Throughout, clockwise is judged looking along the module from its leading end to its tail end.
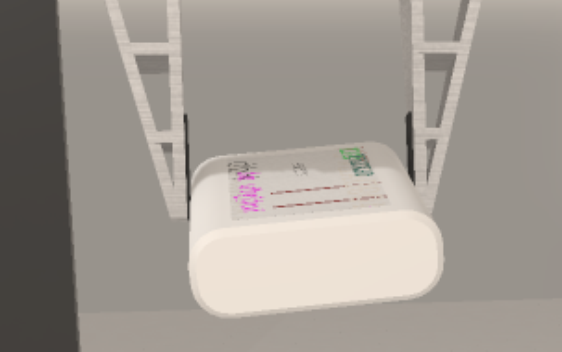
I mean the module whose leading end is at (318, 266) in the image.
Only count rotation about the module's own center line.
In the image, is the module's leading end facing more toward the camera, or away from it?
toward

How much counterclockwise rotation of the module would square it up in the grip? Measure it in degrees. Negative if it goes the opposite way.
-5

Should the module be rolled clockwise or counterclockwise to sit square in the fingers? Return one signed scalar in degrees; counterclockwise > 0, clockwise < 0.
-5
